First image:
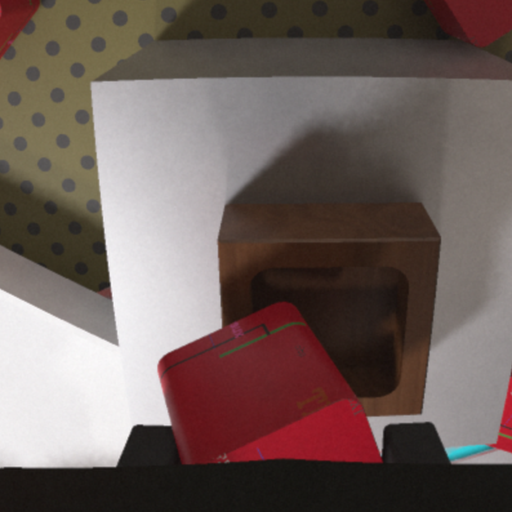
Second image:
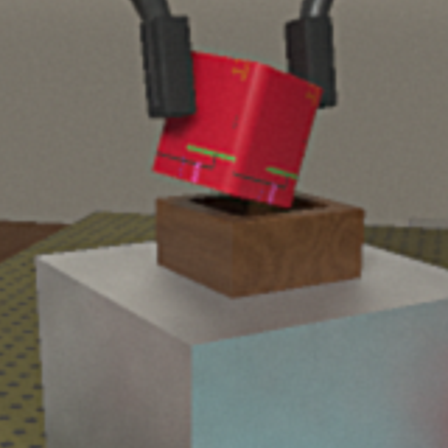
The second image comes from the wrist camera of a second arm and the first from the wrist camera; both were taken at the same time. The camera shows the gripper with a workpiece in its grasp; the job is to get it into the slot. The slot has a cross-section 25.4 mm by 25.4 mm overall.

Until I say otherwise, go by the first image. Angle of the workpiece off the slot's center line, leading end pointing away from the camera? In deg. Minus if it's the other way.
-1
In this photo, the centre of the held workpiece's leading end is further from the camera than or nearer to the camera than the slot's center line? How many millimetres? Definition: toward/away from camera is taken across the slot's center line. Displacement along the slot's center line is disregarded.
further, 5.5 mm
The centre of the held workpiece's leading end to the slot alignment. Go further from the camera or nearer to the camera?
nearer
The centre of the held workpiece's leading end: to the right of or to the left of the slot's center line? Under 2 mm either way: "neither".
left
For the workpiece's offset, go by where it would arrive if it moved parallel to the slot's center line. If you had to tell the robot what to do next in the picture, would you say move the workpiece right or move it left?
I'd say move it right.
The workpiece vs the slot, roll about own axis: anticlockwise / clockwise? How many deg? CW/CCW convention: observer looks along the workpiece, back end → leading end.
anticlockwise, 19°
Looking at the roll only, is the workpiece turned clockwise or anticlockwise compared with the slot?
anticlockwise
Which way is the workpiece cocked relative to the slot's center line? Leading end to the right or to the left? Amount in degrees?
left, 17°
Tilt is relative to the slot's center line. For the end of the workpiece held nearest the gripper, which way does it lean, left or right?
right
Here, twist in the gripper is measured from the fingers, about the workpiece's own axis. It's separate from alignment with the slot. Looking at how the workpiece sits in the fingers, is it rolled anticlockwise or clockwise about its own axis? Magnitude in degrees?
anticlockwise, 19°
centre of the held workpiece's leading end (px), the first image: (248, 383)
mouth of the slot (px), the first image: (328, 337)
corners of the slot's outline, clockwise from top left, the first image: (248, 268), (410, 266), (399, 396), (252, 399)
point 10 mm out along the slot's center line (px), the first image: (332, 371)
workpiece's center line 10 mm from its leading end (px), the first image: (265, 420)
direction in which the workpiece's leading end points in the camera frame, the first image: [-0.30, -0.35, 0.89]
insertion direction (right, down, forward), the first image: [-0.01, -0.36, 0.93]
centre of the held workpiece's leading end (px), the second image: (221, 189)
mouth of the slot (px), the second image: (257, 202)
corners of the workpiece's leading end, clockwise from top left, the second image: (145, 169), (214, 186), (295, 209), (229, 193)
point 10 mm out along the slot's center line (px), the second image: (258, 158)
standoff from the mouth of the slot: 4.9 mm
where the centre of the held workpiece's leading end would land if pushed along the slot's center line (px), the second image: (221, 212)
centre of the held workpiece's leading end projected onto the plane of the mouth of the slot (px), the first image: (249, 366)
